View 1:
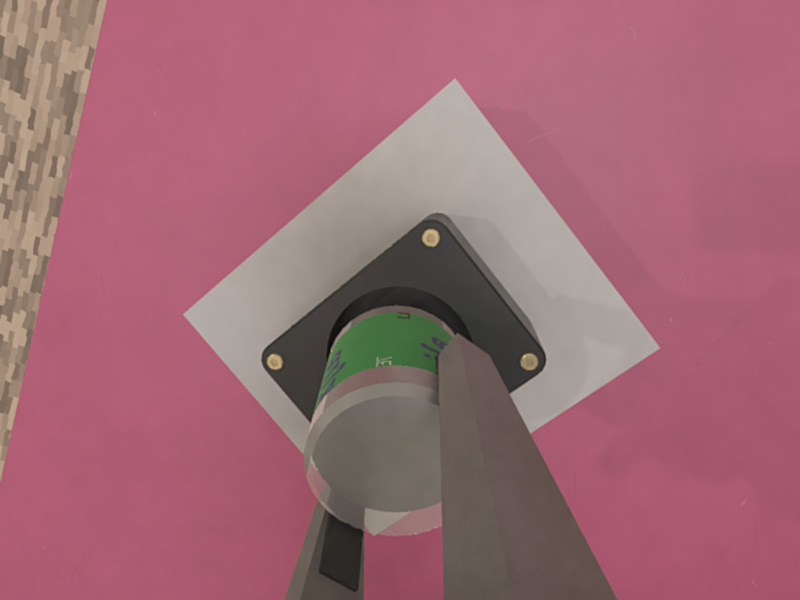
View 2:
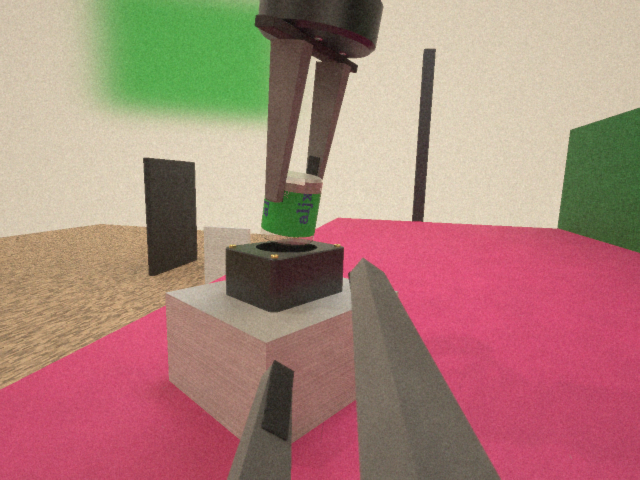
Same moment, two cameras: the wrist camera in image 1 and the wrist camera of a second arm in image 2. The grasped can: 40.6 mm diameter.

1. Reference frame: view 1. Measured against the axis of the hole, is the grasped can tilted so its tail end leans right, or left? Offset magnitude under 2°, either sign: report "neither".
Right
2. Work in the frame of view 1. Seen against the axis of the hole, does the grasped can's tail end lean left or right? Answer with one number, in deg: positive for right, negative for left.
9
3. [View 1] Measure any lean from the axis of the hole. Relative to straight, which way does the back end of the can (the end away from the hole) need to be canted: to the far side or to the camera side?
Camera side
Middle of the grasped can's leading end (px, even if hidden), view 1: (396, 366)
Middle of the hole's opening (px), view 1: (399, 359)
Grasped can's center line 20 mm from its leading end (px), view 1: (396, 400)
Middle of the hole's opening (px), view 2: (286, 246)
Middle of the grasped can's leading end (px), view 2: (286, 238)
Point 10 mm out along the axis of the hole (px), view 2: (286, 233)
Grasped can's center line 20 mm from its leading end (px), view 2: (290, 212)
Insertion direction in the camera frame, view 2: [-0.03, 0.99, 0.16]
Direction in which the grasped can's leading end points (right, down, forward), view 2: [-0.16, 0.95, 0.28]
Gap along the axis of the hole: 6.5 mm
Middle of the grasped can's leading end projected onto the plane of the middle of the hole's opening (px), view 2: (286, 246)
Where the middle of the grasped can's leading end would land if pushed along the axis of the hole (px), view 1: (399, 359)
